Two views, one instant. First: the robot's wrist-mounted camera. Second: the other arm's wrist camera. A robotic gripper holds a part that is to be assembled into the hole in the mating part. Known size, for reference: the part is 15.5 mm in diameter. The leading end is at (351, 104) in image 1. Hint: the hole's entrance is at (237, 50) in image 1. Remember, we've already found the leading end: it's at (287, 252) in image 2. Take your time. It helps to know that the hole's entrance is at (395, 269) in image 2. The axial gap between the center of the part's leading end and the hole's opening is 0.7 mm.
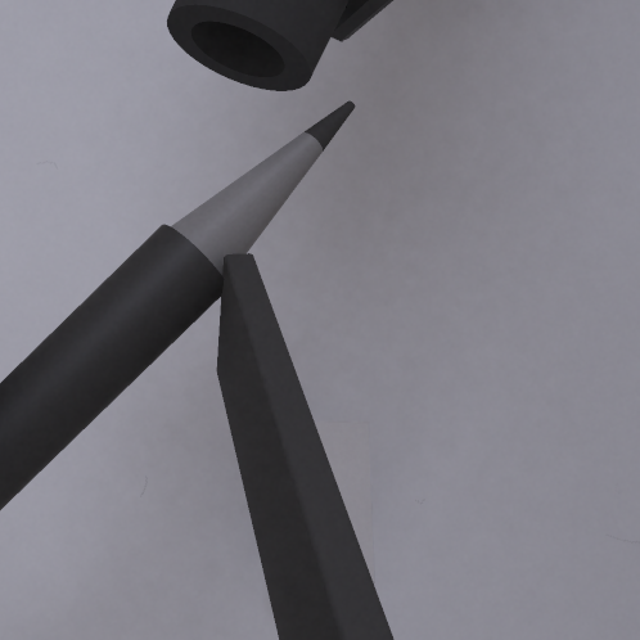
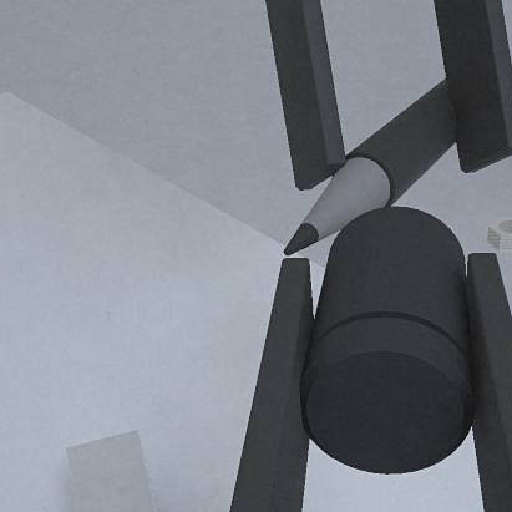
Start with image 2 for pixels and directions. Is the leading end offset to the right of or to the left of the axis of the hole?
left
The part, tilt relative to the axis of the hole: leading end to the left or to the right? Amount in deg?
19.3° left
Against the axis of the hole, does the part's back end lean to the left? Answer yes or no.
no
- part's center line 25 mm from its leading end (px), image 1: (243, 209)
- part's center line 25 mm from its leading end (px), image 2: (341, 204)
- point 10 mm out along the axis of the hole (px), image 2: (397, 245)
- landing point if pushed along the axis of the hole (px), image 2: (286, 254)
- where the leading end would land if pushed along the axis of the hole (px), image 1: (353, 100)
